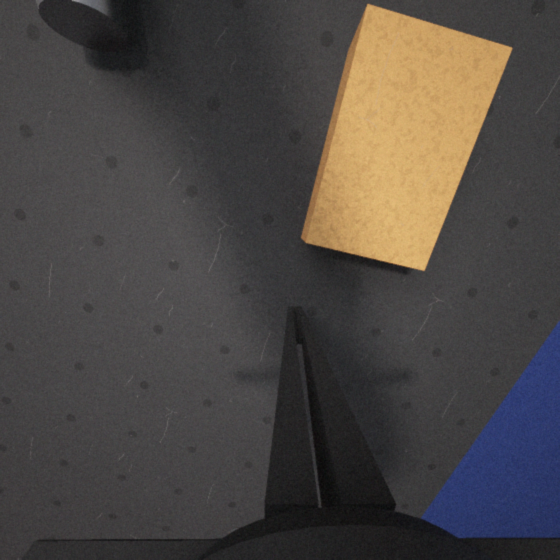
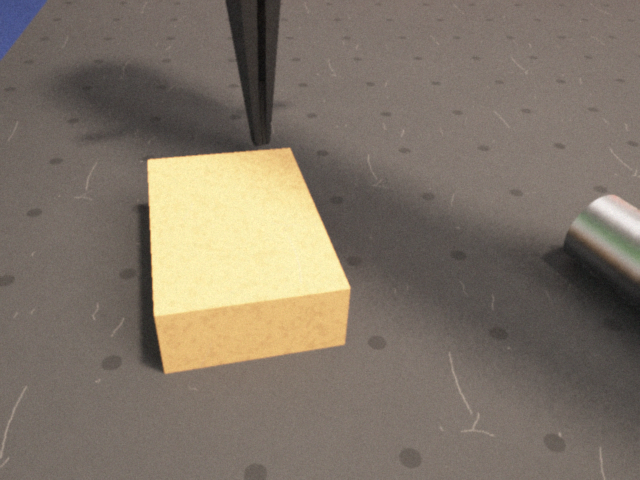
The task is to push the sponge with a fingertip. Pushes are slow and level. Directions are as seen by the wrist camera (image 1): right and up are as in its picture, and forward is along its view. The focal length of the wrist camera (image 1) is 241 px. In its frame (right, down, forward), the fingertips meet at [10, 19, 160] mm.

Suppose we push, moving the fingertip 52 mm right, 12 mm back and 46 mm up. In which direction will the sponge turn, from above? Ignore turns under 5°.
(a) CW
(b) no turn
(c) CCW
c

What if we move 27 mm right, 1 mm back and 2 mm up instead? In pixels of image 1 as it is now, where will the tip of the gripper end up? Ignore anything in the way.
[334, 306]

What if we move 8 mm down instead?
[294, 322]
